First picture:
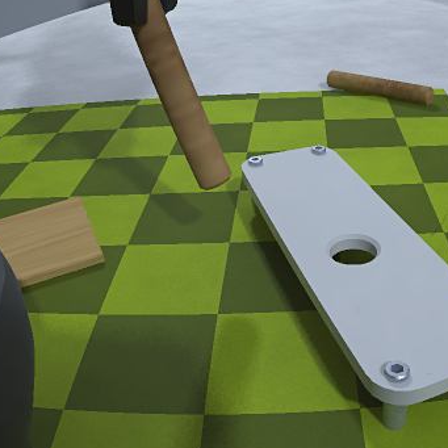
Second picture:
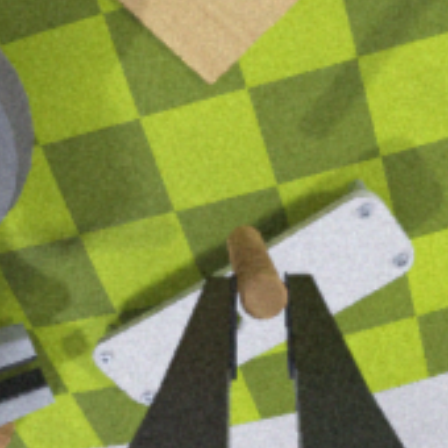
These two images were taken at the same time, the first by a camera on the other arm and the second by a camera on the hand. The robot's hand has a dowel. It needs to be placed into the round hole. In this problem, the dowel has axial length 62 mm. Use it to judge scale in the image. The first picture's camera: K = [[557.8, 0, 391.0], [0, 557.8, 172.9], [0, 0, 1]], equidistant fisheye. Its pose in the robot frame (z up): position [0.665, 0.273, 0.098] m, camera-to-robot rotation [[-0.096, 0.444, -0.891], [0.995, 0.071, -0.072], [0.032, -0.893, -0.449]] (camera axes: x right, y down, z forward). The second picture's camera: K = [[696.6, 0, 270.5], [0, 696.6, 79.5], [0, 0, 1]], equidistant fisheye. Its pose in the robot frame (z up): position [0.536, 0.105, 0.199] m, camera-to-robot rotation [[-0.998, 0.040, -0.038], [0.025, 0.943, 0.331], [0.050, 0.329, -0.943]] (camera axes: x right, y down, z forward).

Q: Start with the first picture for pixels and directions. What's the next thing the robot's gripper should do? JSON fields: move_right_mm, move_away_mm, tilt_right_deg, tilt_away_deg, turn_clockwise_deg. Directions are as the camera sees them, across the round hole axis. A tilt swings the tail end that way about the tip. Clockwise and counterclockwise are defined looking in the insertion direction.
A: {"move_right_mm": 35.3, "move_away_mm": -19.7, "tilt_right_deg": 19, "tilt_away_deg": -10, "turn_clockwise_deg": 0}
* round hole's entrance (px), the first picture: [353, 248]
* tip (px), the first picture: [217, 183]
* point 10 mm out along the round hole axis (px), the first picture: [353, 215]
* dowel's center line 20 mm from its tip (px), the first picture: [187, 117]
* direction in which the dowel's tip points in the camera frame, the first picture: [0.33, 0.89, 0.33]
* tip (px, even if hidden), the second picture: [244, 241]
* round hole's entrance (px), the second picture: [224, 322]
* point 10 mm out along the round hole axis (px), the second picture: [224, 341]
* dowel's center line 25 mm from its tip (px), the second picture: [250, 259]
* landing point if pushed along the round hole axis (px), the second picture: [243, 221]
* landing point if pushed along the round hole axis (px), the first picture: [221, 219]
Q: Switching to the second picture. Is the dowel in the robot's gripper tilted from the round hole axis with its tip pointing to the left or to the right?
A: left
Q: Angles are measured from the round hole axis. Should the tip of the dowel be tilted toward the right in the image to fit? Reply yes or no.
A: yes
